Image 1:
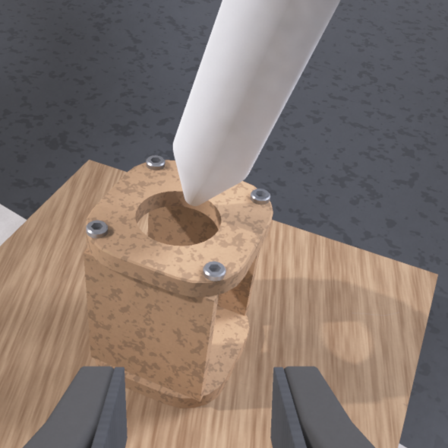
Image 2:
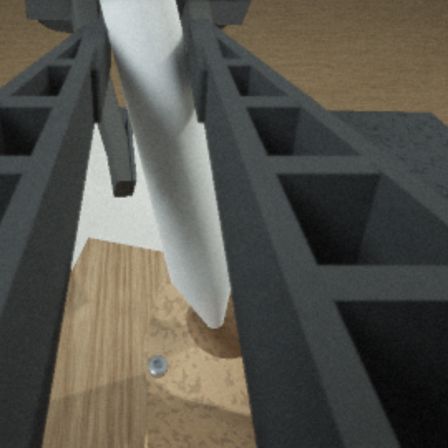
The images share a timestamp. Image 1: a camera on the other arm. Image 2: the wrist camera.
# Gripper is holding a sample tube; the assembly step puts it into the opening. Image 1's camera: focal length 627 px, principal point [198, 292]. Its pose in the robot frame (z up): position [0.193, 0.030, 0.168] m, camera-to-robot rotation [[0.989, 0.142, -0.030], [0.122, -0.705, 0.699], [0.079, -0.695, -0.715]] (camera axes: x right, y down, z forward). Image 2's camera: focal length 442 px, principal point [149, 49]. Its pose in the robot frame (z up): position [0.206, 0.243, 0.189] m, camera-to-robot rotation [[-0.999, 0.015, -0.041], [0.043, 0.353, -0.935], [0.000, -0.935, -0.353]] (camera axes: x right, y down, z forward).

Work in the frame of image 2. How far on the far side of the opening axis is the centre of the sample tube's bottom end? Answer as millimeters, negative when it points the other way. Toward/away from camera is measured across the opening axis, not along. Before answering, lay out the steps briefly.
Image 2: tip at [215, 322], opening at [222, 322]
Image 1: tip at [193, 198], opening at [178, 217]
Let g be the gap along the axis, d the offset away from image 2's camera, and s the offset to the right in image 2
s ≈ -2.2 mm
In image 2 it looks -0.4 mm out along the axis: 0.62 g + 0.78 d + 0.01 s = -0.4
In image 1 it looks 4.9 mm out along the axis: 0.78 g - 0.59 d + 0.22 s = 4.9
Solving: g = 4.1 mm, d = -3.7 mm
=> -3.7

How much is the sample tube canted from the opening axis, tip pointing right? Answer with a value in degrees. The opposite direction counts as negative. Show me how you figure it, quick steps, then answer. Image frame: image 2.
Tip at [215, 322]
50 mm back along its center line: [175, 157]
If it were straight, that would be at [225, 174]
The difference has a component of 53.7 px left
At about 3.96 px/mm, that's 53.7 / 3.96 = 13.6 mm
Its tail end leans asin(13.6 / 50) = 16° that way, so its tip points right
=> 16

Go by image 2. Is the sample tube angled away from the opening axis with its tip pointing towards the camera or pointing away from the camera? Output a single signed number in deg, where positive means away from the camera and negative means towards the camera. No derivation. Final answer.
-9

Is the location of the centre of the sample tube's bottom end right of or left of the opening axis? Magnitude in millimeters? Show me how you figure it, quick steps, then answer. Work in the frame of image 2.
Tip at [215, 322], opening at [222, 322]
Gap along the axis ≈ 4.1 mm
Pushed straight in, it lands at [214, 332]
Its miss has a component of 7.8 px left
Scale that way ≈ 3.55 px/mm
Offset = 7.8 / 3.55 = 2.2 mm
=> 2.2 mm left
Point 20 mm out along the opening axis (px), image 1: [183, 148]
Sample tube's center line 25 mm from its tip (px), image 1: [223, 128]
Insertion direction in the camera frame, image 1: [-0.08, 0.70, 0.71]
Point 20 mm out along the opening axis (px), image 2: [227, 270]
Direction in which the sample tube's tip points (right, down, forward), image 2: [0.23, 0.96, 0.14]
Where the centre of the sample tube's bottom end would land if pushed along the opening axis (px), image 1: [192, 211]
